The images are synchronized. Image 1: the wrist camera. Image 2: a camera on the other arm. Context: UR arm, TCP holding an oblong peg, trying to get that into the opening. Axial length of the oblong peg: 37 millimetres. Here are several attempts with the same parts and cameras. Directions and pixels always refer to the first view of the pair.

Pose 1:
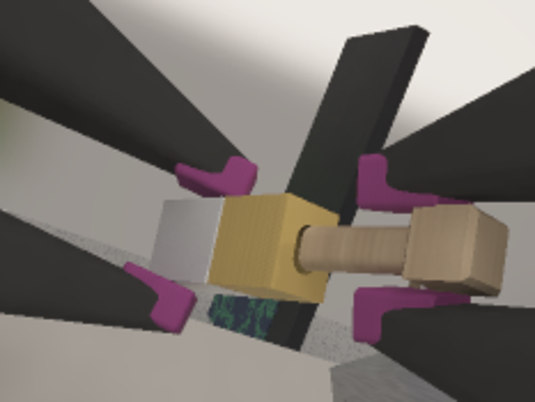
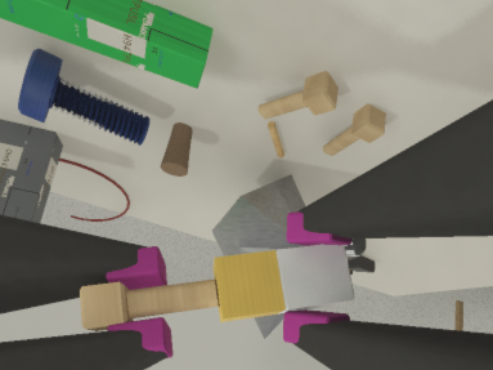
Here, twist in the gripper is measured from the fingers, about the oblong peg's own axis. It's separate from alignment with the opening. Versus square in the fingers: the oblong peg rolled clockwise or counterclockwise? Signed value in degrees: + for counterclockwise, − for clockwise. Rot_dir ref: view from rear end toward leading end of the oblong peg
-13

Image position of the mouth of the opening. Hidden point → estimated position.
(306, 249)

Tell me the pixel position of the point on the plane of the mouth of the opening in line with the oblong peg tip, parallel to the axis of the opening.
(307, 248)

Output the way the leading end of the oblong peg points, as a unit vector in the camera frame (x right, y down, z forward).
[-0.72, -0.01, 0.69]

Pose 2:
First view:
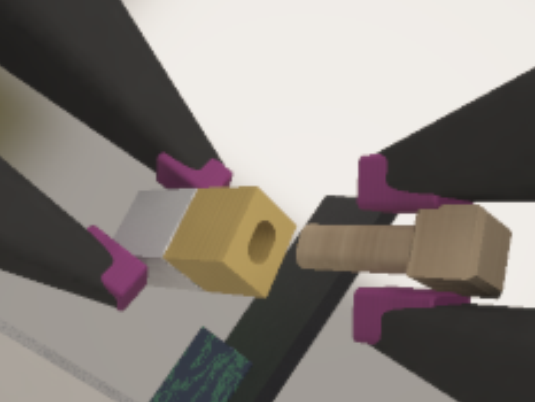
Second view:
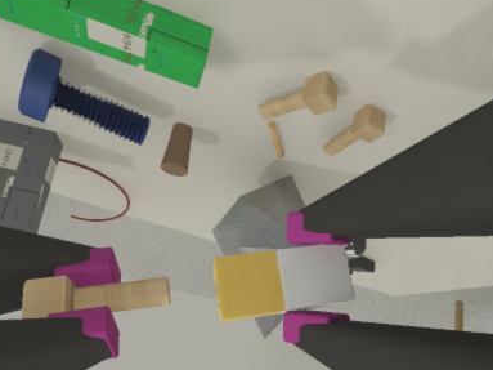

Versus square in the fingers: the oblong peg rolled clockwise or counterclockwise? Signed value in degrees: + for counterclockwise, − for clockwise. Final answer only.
-16

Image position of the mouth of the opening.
(262, 242)

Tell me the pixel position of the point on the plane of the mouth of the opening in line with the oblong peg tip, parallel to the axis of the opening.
(251, 244)

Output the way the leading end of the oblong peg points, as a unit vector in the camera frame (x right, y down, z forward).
[-0.77, -0.02, 0.64]

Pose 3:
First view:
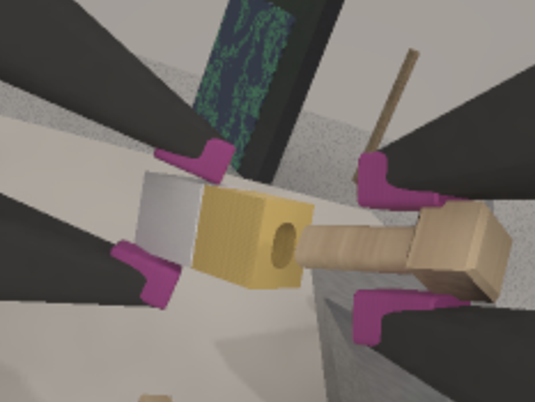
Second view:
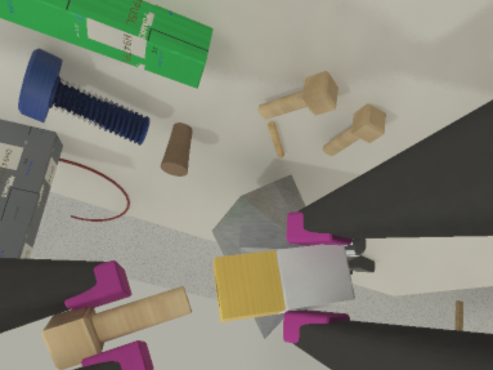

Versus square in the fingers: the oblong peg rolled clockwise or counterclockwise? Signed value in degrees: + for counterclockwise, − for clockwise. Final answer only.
-26

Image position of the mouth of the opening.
(283, 245)

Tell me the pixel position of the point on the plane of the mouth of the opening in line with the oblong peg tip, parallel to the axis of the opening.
(271, 237)

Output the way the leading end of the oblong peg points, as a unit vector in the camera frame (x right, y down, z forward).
[-0.77, -0.02, 0.64]
